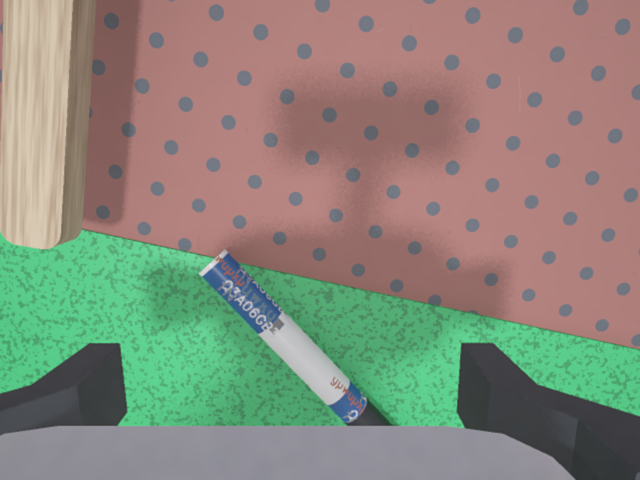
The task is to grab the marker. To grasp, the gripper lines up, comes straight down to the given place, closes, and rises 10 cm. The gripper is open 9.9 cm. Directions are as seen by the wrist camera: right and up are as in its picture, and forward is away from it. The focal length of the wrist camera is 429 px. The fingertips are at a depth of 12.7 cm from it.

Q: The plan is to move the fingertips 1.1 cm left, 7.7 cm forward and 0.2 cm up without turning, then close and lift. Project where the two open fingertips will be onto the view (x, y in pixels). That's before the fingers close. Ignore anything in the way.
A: [175, 322] and [383, 322]

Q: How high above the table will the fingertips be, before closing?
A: 0.7 cm

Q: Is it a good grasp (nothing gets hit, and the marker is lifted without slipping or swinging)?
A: Yes
